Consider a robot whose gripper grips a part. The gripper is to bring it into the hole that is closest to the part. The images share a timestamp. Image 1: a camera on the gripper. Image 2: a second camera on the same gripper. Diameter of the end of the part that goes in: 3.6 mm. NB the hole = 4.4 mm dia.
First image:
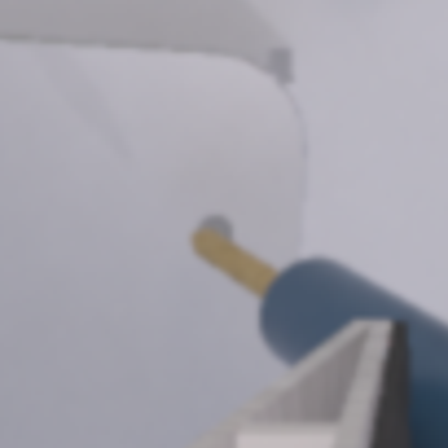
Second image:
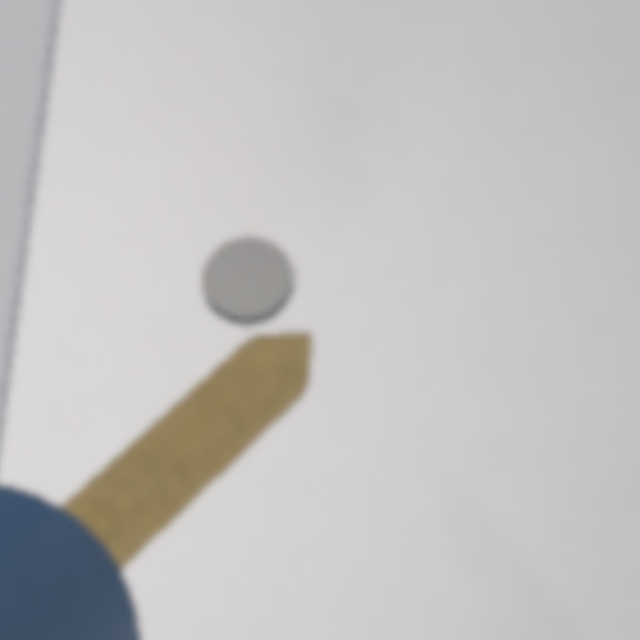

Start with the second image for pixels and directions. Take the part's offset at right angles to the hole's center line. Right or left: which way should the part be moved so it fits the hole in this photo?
left

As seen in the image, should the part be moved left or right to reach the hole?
Left

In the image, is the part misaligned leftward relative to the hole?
No

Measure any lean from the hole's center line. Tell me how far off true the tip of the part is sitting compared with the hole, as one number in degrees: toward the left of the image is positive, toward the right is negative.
-21°

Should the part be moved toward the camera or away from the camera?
toward the camera
